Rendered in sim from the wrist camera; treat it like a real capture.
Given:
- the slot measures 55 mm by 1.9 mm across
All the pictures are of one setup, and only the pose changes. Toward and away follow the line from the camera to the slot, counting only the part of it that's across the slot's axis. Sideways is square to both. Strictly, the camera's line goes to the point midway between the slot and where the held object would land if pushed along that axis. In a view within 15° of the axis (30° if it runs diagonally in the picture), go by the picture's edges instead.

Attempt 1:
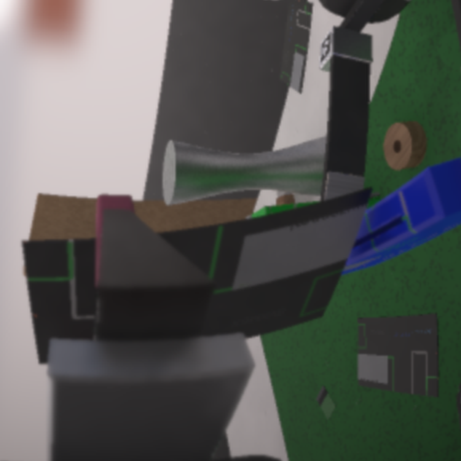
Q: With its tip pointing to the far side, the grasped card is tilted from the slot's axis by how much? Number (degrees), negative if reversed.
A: 1

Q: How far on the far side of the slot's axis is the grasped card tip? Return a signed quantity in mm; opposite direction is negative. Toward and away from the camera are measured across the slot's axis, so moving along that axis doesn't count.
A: 0

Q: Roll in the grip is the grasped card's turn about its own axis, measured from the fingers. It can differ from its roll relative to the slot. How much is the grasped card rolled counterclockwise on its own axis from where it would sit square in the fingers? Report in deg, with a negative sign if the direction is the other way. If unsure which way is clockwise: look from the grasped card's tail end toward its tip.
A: -7

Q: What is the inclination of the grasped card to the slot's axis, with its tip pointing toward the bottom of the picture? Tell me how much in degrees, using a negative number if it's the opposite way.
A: -4

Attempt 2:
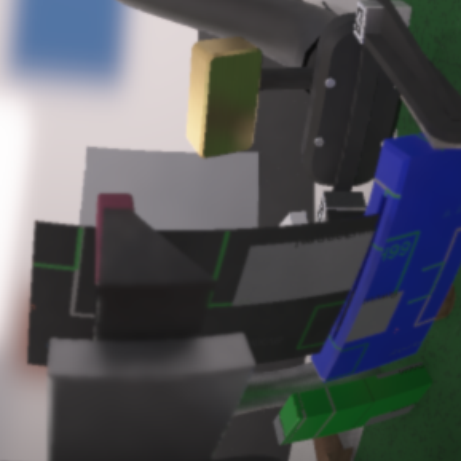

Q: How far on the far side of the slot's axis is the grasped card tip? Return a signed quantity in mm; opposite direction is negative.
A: 0

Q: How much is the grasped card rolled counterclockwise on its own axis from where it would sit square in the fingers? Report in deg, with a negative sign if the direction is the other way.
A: 0

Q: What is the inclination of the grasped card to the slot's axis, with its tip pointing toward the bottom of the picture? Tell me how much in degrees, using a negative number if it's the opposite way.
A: 2

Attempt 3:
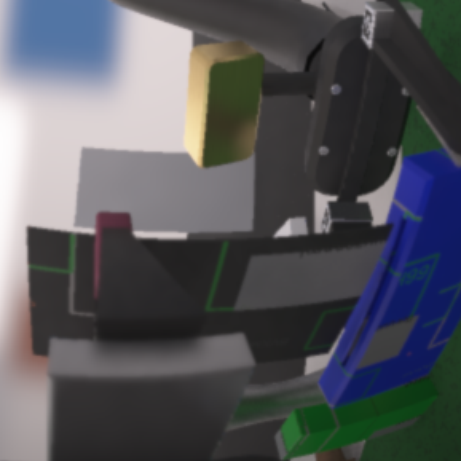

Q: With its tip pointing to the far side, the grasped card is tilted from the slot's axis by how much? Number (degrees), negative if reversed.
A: -4

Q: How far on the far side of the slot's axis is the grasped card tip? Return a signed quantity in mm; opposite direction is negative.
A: 2

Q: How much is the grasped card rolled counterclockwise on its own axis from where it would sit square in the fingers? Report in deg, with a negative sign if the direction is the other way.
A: -6

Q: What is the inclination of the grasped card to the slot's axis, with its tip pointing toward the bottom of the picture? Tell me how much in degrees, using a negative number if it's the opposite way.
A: 4

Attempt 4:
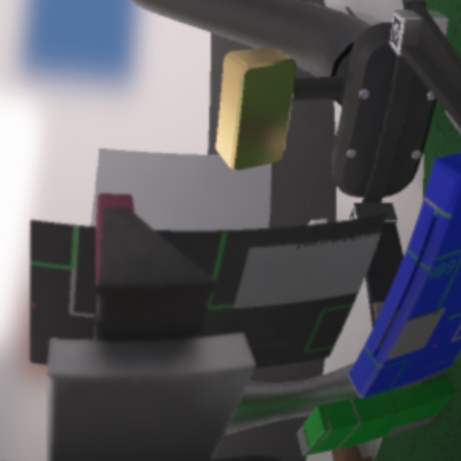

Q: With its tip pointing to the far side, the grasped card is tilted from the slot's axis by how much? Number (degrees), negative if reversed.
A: -1

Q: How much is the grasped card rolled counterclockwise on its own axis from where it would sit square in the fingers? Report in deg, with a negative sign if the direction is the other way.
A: 0

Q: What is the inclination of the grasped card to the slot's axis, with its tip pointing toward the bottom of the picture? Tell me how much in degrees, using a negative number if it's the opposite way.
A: 2

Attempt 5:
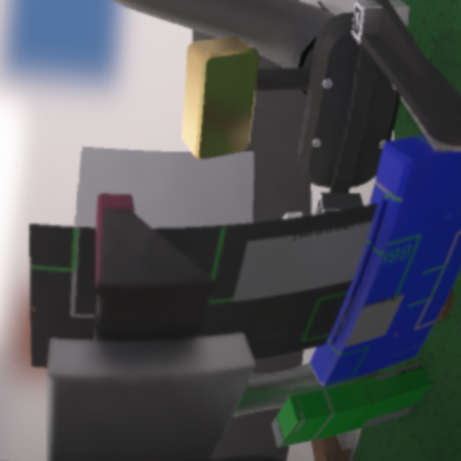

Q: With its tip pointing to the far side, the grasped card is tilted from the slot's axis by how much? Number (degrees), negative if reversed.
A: 0

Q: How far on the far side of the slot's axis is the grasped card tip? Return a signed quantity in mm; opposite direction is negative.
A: 0

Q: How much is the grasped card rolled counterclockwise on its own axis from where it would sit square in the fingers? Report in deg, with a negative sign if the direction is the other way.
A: 0

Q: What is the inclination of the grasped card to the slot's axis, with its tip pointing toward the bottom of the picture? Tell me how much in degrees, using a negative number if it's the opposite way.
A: 0

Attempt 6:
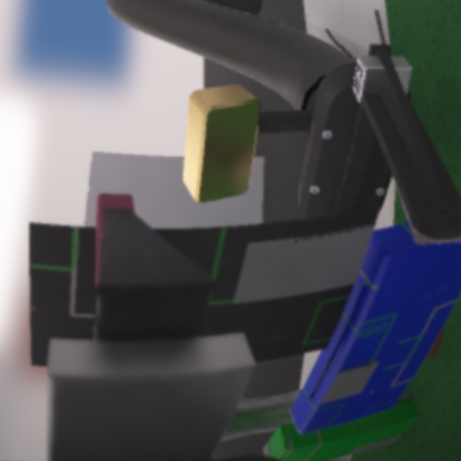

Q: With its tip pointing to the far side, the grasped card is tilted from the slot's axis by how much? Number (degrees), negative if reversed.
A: 0

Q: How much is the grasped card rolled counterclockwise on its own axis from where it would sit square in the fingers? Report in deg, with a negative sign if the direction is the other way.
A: 0

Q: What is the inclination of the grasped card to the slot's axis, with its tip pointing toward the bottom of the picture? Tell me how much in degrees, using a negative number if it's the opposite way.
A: 0

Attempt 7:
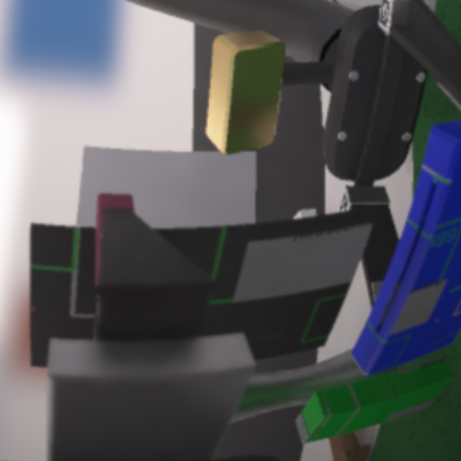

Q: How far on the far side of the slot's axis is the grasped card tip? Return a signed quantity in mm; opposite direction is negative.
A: 6

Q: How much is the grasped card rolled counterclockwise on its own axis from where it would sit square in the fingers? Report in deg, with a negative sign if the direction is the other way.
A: 0

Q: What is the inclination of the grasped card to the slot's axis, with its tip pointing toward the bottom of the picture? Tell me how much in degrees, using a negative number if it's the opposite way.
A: 0

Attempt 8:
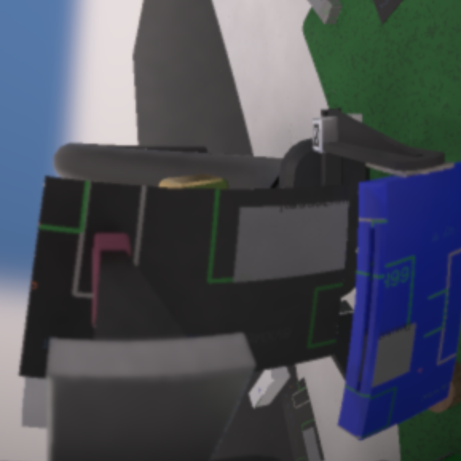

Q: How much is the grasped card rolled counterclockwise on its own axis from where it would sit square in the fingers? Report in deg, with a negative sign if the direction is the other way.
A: 28

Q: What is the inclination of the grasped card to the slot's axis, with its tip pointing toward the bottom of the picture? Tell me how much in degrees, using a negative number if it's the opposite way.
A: 3
